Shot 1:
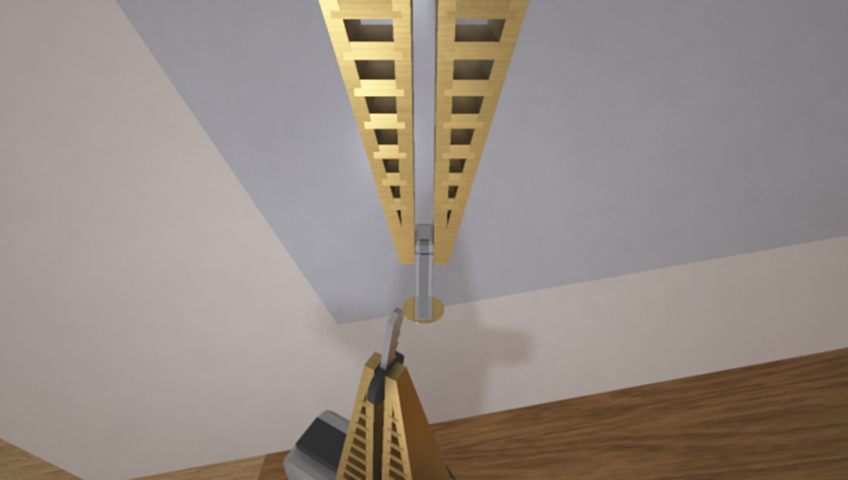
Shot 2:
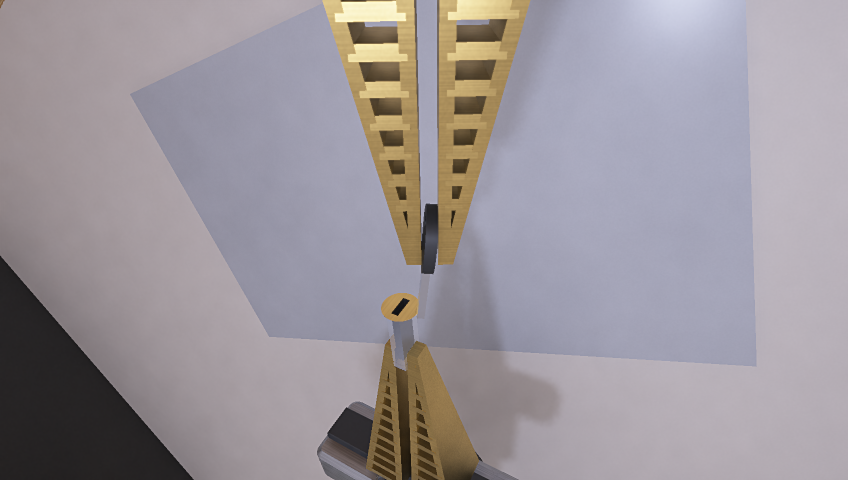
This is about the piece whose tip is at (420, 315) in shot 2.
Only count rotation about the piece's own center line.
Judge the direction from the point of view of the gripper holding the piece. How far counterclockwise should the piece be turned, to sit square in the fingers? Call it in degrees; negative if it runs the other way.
0

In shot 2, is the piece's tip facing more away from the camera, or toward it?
away
